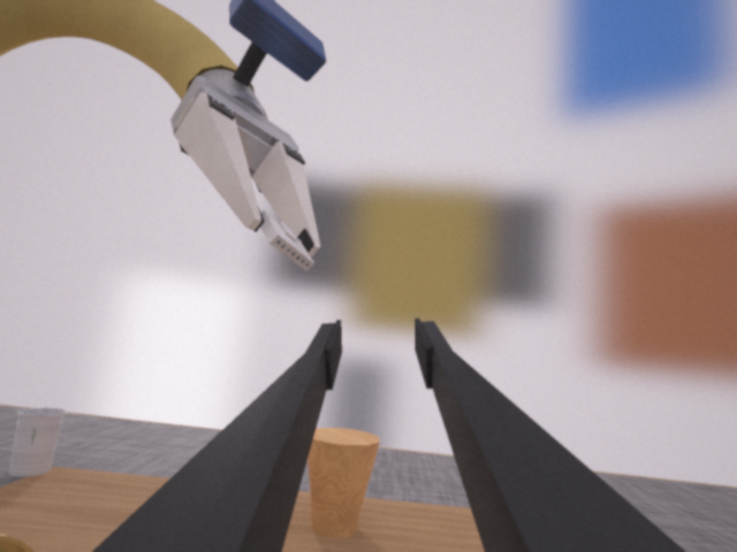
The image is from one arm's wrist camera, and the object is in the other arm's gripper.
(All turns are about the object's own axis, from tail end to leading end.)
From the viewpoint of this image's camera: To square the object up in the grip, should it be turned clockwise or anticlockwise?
anticlockwise
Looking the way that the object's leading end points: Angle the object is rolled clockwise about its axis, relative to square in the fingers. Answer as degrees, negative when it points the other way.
-14
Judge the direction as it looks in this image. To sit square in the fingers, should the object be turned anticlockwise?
yes
